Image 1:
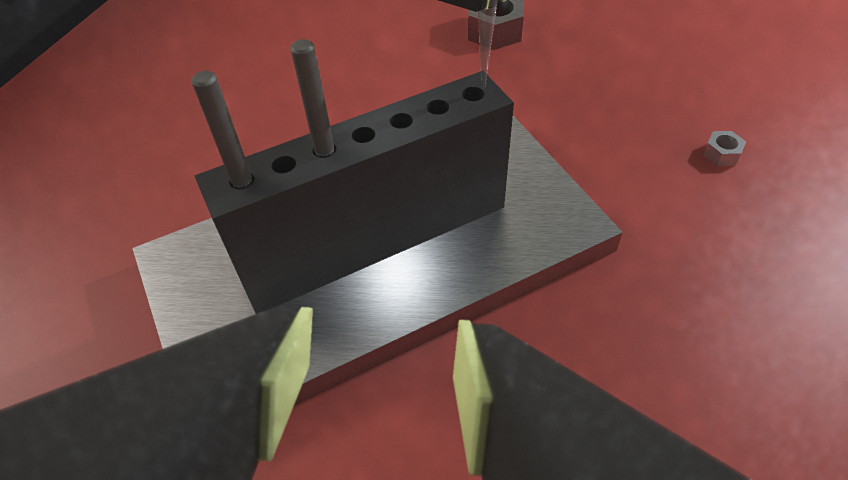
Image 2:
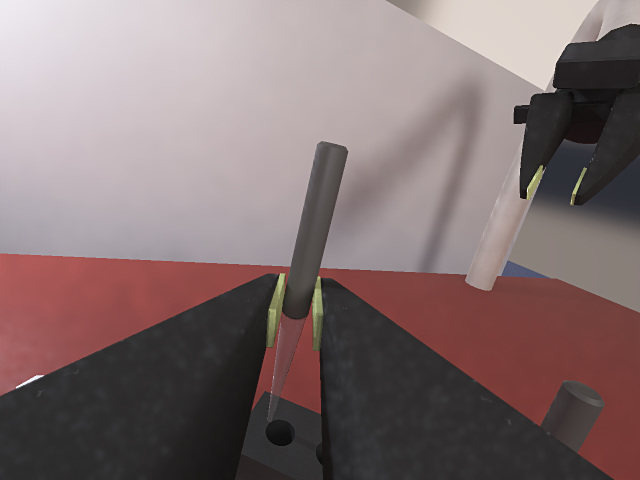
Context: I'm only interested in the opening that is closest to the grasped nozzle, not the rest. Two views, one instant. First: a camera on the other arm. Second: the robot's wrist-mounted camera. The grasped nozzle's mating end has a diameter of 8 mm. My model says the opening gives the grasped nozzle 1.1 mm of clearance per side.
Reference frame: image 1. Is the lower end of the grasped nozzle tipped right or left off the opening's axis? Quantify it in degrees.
0°

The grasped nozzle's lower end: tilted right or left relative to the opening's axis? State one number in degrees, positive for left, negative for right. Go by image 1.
0

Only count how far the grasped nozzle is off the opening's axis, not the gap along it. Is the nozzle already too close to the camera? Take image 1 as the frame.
No

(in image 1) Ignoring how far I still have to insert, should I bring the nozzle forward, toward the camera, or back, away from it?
I should bring it forward.

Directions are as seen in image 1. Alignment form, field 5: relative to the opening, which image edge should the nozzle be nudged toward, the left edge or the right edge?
Left edge
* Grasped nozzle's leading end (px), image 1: [483, 87]
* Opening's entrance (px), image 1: [473, 93]
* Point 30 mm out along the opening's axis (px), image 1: [474, 36]
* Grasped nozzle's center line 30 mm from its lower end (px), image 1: [485, 29]
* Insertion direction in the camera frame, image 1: [0.03, 0.62, 0.79]
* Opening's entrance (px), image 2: [280, 432]
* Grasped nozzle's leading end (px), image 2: [269, 420]
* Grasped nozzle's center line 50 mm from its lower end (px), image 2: [299, 290]
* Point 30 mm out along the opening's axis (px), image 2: [298, 358]
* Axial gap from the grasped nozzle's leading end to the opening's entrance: 2.1 mm
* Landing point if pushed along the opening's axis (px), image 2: [268, 425]
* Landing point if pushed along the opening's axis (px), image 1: [483, 91]

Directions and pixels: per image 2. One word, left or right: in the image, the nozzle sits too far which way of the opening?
left
